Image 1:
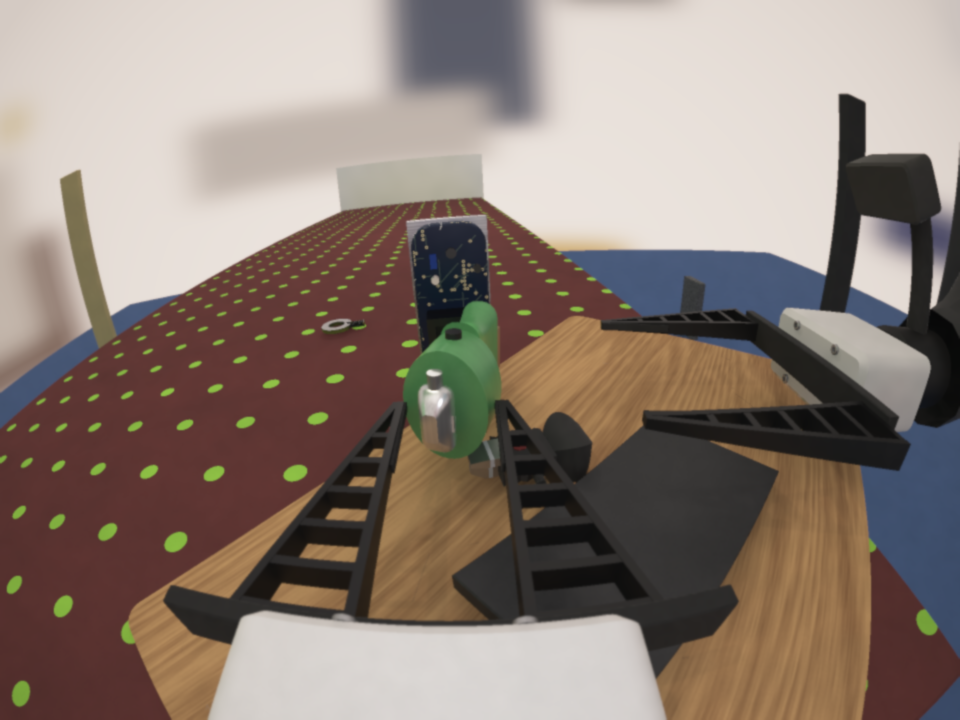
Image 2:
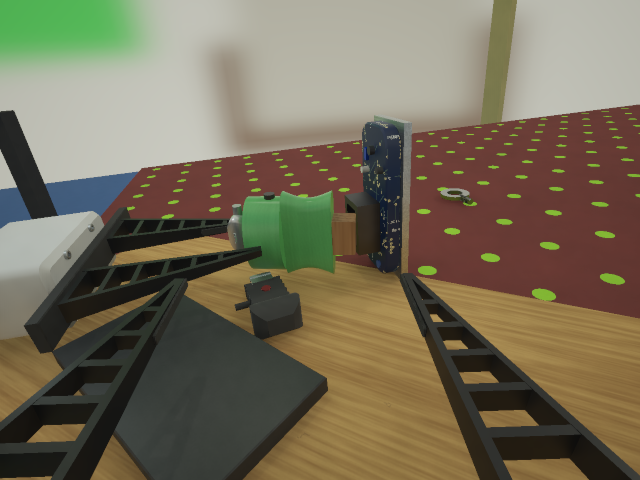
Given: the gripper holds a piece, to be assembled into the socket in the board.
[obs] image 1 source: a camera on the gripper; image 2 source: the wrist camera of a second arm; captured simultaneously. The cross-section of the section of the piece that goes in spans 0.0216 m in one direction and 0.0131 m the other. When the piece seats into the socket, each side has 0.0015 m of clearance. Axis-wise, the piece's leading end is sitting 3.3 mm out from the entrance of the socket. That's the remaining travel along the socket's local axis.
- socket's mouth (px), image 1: [453, 347]
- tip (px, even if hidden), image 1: [487, 344]
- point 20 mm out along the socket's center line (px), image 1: [455, 364]
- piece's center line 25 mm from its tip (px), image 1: [473, 365]
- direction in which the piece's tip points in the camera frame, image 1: [0.27, -0.41, 0.87]
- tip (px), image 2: [355, 233]
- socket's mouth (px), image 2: [351, 224]
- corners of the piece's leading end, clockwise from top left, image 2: [356, 214], [356, 244], [355, 254], [355, 222]
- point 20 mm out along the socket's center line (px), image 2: [321, 230]
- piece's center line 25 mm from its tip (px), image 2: [314, 233]
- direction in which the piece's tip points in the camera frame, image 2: [0.99, 0.01, -0.13]
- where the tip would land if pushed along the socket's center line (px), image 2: [360, 233]
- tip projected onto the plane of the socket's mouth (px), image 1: [487, 342]
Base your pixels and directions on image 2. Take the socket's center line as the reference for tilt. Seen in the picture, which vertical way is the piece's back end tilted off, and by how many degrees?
Up, 10°
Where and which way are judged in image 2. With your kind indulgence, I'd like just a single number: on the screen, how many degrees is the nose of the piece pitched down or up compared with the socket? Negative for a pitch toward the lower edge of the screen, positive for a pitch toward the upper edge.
-10°
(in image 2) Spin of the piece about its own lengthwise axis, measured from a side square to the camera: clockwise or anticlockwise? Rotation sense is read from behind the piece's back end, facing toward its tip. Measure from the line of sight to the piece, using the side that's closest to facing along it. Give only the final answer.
clockwise
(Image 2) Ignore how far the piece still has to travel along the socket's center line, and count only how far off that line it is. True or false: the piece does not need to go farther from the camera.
False
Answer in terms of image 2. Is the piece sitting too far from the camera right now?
No
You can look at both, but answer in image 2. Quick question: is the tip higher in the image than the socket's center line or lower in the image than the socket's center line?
lower
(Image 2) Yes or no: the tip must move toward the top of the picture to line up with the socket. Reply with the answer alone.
yes
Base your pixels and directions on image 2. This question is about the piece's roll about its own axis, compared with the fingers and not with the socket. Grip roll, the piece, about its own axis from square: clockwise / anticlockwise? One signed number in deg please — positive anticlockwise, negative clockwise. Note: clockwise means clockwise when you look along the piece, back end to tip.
0
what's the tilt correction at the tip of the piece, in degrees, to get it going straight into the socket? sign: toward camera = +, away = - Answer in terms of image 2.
-19°
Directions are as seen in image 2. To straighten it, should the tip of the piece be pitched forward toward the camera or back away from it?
The tip should be pitched back away from the camera.
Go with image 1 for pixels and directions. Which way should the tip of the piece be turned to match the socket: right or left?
Left
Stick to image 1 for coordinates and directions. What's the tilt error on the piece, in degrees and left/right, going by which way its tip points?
21° right
